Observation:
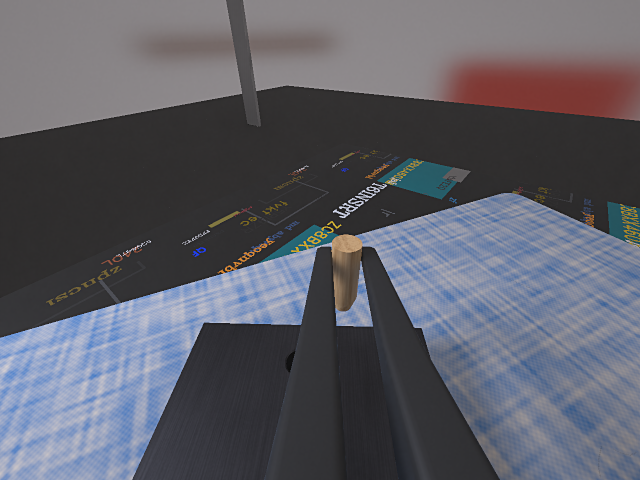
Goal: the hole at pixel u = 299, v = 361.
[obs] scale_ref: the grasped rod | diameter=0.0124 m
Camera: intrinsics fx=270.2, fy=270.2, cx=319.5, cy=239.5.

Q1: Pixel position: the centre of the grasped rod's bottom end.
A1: (342, 305)
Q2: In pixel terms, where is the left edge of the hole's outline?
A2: (286, 361)
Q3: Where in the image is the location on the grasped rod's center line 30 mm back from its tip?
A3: (346, 257)
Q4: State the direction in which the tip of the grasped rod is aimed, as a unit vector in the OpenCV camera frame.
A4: [0.00, 0.82, 0.57]
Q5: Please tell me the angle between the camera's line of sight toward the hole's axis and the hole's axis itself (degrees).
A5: 29 degrees
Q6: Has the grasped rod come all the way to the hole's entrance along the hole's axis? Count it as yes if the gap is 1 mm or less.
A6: no
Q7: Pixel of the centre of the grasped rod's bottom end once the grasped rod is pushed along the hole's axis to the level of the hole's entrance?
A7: (341, 335)
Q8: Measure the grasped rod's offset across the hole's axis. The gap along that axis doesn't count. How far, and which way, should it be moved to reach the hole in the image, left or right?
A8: 22.5 mm left
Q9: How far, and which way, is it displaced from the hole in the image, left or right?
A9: 22.5 mm right
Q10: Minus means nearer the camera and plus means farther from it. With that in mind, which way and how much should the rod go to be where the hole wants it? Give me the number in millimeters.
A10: -13.5 mm
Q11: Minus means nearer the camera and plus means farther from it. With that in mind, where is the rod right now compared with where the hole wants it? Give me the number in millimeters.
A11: +13.5 mm
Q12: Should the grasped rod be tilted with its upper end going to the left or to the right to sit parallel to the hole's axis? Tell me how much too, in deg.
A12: left, 1 degree
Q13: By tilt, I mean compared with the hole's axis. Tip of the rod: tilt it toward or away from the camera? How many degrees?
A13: Away, 2°
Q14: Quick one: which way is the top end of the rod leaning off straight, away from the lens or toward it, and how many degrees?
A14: Away from the lens, 2°
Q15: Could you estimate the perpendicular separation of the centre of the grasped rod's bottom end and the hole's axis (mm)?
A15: 26.2 mm
